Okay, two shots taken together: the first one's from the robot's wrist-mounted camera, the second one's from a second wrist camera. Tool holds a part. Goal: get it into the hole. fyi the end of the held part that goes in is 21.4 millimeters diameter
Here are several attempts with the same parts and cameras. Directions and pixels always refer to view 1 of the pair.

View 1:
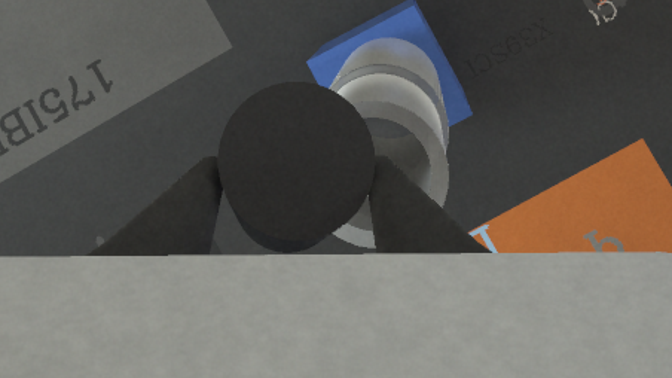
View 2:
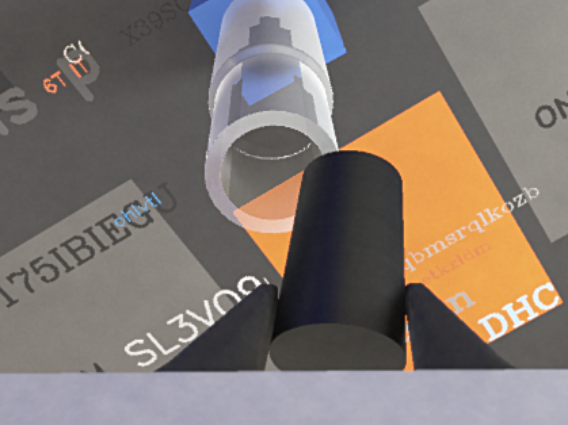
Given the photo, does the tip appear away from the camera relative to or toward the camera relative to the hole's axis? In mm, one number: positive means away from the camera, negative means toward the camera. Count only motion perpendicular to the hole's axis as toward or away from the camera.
6.7

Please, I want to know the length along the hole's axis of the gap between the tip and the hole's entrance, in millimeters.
9.8

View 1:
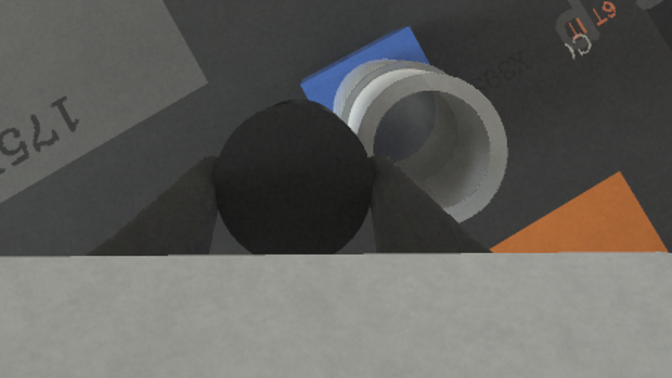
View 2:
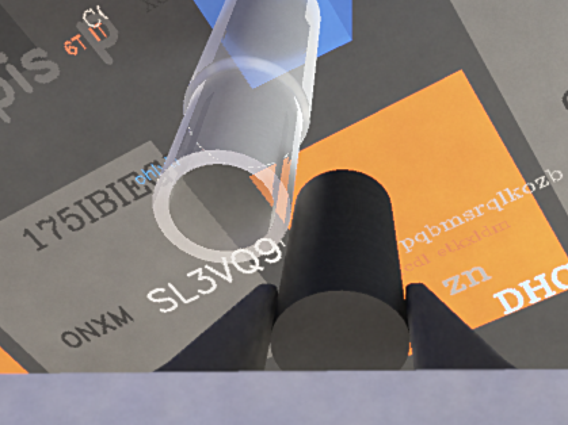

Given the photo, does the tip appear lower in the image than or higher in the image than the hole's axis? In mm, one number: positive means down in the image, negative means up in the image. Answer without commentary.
0.6

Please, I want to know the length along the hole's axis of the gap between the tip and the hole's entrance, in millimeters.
1.4

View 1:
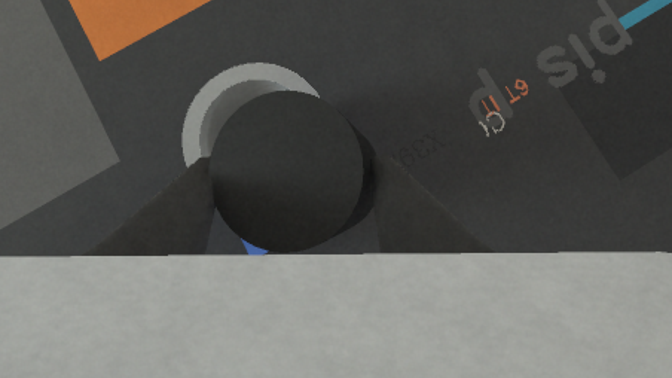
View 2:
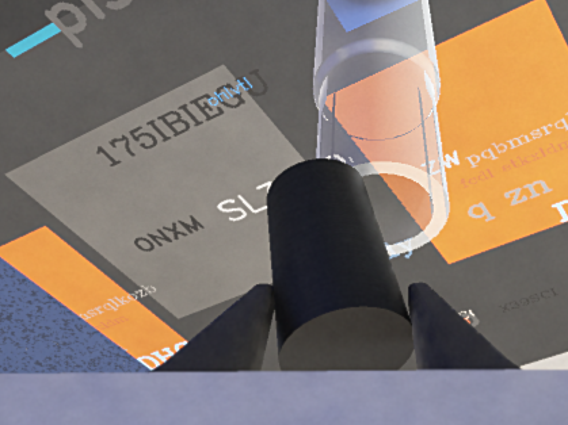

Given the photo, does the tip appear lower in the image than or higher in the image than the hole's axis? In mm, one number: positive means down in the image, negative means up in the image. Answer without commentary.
7.5

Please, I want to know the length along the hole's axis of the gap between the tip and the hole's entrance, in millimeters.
2.9

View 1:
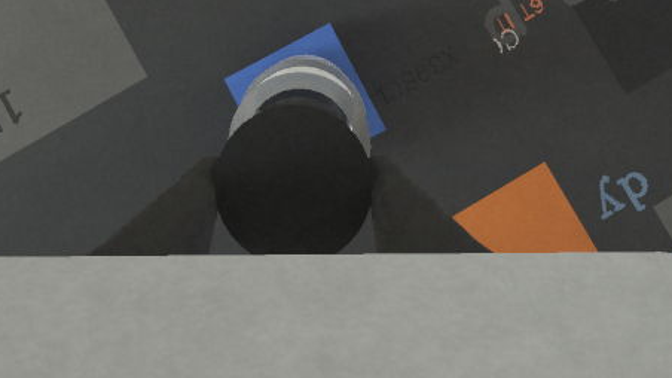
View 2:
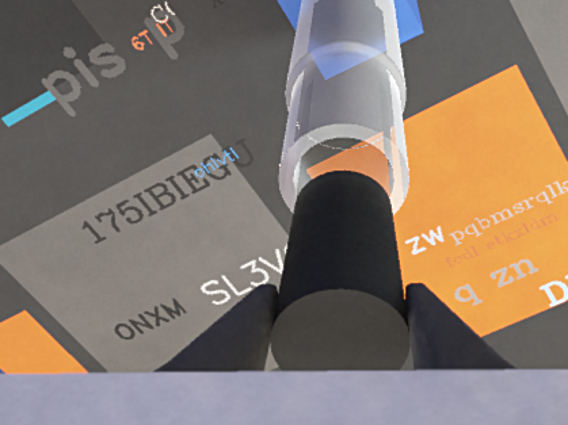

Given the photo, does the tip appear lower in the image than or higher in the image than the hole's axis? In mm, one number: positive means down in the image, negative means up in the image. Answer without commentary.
0.0

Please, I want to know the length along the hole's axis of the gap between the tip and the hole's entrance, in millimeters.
11.6

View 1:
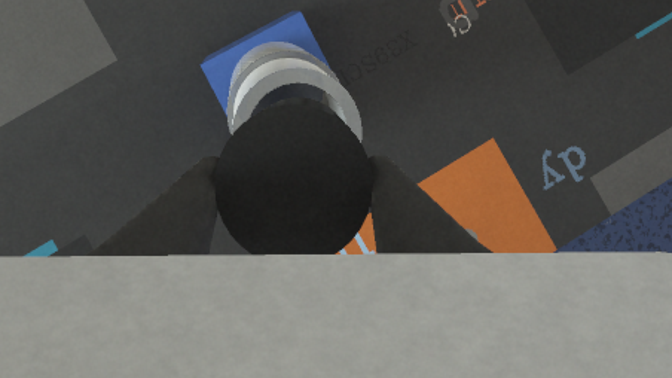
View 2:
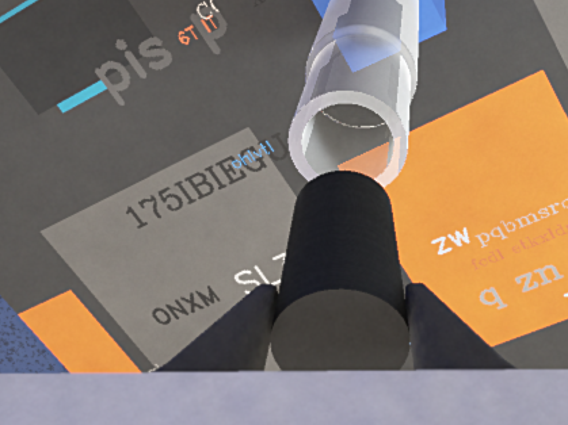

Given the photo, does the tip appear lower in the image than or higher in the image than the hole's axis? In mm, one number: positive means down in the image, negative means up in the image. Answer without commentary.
-0.6

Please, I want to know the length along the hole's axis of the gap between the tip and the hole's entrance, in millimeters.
27.9
